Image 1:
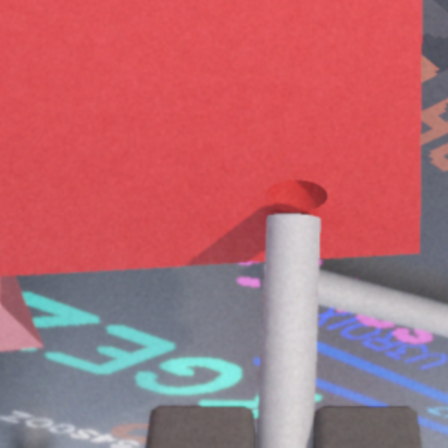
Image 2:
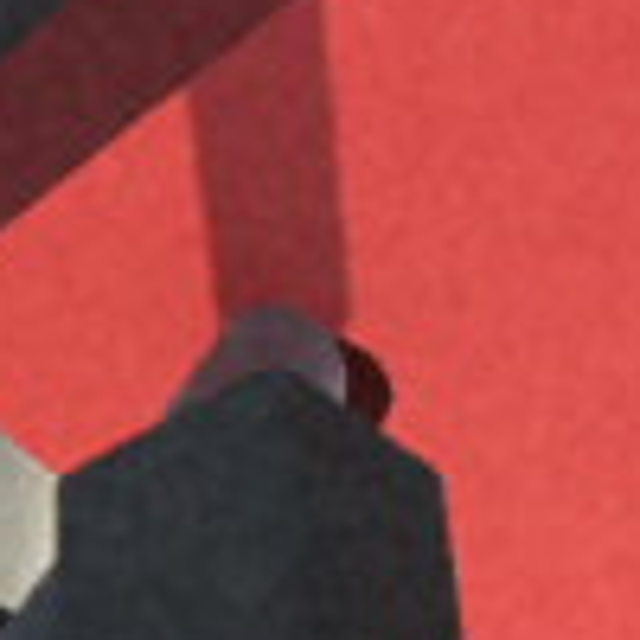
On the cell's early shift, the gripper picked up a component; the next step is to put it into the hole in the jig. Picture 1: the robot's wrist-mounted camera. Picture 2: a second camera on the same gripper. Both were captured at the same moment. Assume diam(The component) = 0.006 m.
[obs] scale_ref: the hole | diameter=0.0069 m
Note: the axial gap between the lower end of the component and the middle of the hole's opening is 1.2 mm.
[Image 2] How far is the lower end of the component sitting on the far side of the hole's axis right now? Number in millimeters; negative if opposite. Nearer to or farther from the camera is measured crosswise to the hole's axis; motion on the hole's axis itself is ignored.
-2.1
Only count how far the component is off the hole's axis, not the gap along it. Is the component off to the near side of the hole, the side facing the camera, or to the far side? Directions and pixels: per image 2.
near
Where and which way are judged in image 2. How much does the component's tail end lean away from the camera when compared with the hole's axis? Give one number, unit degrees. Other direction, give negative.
-16.8
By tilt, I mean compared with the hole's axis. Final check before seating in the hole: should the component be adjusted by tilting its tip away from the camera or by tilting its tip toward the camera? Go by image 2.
It should be adjusted by tilting its tip 16.8° toward the camera.
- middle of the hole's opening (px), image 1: [296, 196]
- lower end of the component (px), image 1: [293, 218]
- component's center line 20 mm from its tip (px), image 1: [286, 410]
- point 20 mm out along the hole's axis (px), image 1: [297, 380]
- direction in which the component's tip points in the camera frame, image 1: [0.04, -0.95, 0.30]
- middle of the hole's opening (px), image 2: [315, 389]
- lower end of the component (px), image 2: [279, 368]
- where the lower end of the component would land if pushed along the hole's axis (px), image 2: [282, 348]
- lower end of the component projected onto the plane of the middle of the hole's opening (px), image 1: [293, 208]
